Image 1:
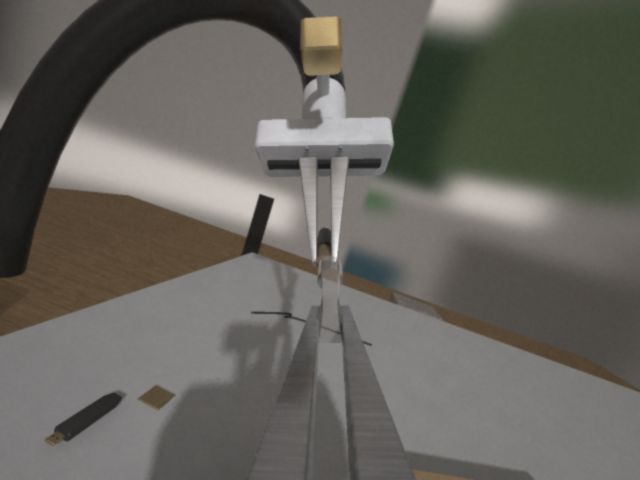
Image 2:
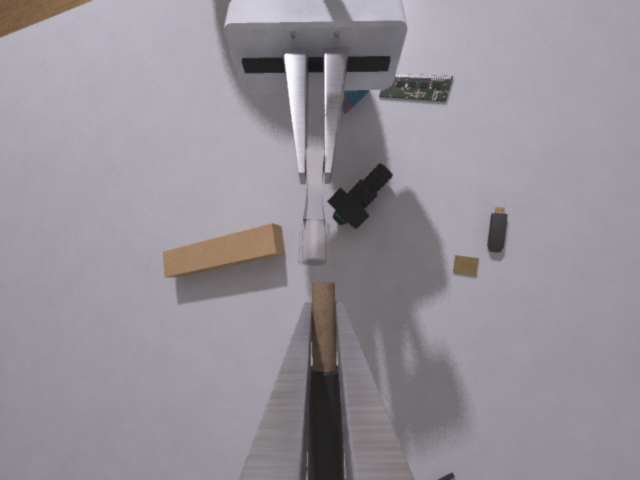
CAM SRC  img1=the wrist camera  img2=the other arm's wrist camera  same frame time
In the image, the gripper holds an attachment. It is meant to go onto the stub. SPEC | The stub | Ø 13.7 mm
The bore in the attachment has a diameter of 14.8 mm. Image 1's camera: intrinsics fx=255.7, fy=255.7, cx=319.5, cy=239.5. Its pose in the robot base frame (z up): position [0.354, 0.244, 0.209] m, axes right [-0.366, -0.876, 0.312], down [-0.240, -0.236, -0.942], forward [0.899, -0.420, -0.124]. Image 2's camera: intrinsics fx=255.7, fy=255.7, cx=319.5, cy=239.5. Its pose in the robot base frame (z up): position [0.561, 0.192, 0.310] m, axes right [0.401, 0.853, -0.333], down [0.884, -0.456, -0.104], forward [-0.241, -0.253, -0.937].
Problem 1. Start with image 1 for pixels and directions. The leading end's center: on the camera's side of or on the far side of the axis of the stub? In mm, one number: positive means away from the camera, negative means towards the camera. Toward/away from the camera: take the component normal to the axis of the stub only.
-0.9

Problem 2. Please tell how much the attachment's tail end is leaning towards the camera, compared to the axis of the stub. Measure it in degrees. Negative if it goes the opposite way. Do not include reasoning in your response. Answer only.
-10.3

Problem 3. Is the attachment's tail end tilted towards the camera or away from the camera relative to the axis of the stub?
Away
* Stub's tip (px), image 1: [323, 262]
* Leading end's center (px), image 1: [330, 265]
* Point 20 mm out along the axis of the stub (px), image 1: [323, 269]
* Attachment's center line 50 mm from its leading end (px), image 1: [330, 301]
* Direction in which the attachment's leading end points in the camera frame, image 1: [0.04, -0.36, 0.93]
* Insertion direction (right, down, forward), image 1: [0.03, -0.19, 0.98]
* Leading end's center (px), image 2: [314, 262]
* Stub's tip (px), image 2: [323, 282]
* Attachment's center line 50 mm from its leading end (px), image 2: [314, 190]
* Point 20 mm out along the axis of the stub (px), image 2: [322, 249]
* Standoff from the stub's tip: 12.0 mm
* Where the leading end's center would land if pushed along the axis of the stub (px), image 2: [314, 282]
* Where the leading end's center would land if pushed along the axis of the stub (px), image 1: [329, 261]
